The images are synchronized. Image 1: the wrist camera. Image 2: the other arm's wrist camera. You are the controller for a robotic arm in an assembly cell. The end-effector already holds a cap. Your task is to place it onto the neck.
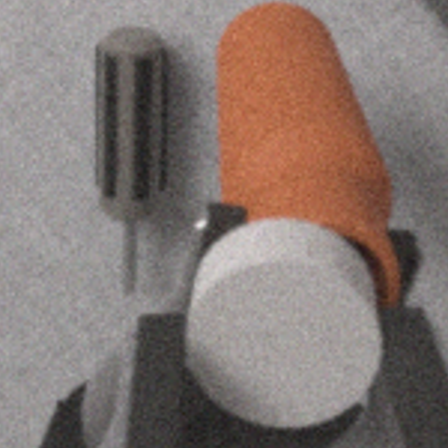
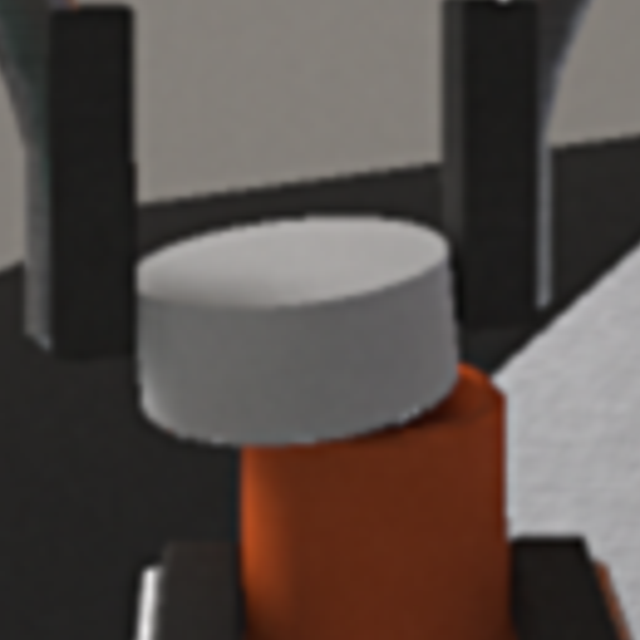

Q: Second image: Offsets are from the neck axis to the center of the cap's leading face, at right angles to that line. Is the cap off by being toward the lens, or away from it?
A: Toward the lens, 2.3 mm.
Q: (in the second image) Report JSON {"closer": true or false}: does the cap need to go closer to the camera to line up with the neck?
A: {"closer": false}
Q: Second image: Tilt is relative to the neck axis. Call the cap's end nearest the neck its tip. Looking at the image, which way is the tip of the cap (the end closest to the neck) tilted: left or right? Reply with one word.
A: right
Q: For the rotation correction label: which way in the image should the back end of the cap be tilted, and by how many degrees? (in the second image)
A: Right, 5°
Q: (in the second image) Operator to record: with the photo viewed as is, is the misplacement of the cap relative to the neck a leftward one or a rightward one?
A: Leftward
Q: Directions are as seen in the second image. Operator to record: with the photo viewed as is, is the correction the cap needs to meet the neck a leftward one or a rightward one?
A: Rightward
